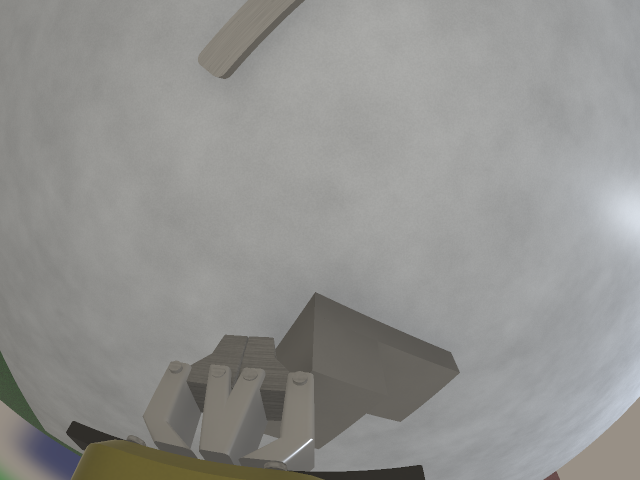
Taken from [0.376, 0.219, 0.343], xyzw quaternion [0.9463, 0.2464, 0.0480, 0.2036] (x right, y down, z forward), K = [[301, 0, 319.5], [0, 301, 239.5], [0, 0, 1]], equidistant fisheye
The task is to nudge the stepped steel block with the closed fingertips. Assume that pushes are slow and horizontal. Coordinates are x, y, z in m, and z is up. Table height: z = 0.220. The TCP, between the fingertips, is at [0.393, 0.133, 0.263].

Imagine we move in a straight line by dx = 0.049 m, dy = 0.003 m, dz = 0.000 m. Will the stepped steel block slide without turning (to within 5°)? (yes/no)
no

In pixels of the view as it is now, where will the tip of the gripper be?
[363, 389]

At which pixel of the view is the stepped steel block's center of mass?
[347, 376]

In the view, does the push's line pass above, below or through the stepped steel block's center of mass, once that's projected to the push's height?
Above it

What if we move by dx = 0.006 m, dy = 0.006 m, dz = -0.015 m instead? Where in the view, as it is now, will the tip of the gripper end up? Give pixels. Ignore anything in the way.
[277, 324]

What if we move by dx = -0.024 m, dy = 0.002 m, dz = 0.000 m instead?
[194, 323]

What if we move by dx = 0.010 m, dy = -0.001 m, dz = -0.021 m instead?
[280, 330]
